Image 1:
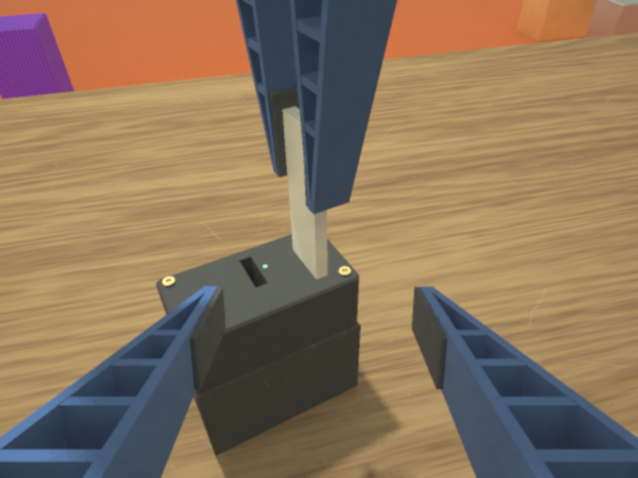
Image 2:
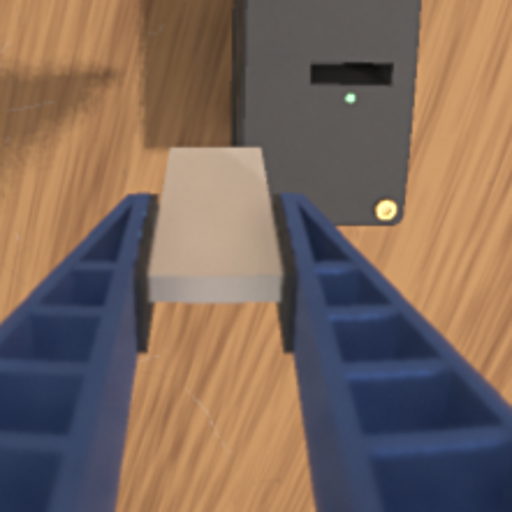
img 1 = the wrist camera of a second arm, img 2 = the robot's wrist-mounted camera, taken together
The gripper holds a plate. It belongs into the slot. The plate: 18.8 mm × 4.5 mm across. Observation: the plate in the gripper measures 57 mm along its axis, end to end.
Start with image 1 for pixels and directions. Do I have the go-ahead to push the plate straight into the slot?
No. Move the plate 23 mm left and 26 mm farther from the camera. Then slide it straight in.
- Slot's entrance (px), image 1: [253, 271]
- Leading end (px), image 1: [309, 262]
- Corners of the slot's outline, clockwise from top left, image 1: [239, 260], [250, 256], [267, 282], [255, 287]
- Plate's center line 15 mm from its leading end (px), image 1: [308, 230]
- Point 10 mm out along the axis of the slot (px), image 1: [250, 254]
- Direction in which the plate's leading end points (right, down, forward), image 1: [0.02, 0.77, 0.64]
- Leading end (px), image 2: [215, 157]
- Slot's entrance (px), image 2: [351, 73]
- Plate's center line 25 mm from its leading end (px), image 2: [215, 203]
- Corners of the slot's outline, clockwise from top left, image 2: [311, 61], [392, 63], [391, 85], [310, 84]
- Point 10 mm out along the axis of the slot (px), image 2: [359, 83]
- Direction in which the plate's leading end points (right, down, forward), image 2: [0.00, -0.29, 0.96]
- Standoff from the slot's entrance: 25 mm
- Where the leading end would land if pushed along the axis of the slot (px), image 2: [215, 122]
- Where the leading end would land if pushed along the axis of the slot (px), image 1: [311, 308]
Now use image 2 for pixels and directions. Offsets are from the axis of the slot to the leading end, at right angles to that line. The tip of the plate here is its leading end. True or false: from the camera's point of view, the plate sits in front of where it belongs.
False
